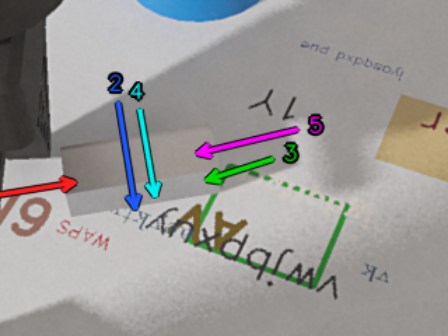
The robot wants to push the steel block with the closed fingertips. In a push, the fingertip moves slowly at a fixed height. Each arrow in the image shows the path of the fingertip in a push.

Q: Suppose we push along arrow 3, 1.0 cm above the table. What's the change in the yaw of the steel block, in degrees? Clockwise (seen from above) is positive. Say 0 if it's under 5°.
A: 11
